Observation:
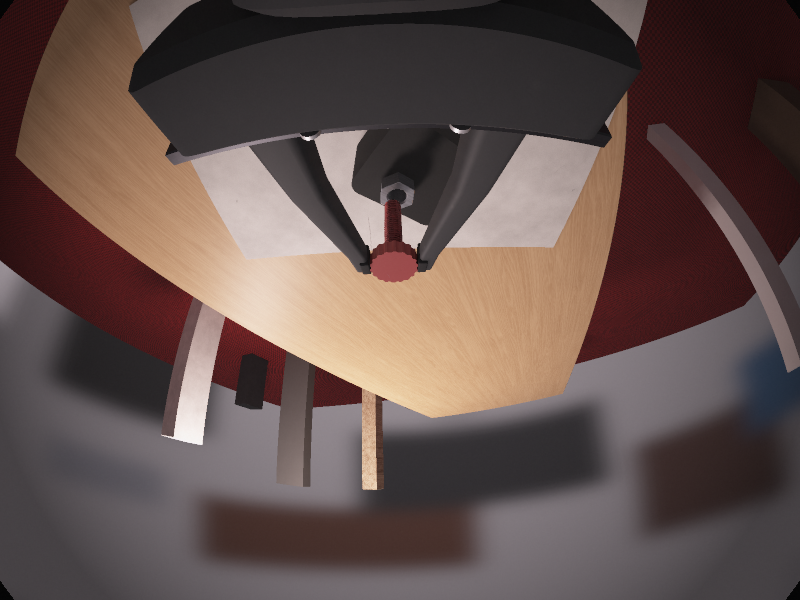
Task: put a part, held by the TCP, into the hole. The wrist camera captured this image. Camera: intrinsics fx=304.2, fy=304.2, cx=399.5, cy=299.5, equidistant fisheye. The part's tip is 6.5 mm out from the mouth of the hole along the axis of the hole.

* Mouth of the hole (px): (397, 197)
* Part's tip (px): (392, 205)
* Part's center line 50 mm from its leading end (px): (393, 256)
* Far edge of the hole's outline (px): (397, 204)
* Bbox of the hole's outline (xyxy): [388, 189, 406, 204]
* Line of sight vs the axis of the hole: 39°
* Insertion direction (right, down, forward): [-0.03, -0.85, 0.53]
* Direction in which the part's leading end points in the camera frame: [-0.03, -0.83, 0.56]
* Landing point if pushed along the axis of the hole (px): (392, 199)
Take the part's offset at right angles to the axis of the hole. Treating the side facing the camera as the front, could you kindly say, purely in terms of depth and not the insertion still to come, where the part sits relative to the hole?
Behind it
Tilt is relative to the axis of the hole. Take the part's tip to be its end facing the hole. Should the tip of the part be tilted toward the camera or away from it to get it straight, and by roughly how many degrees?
Toward the camera, 2°
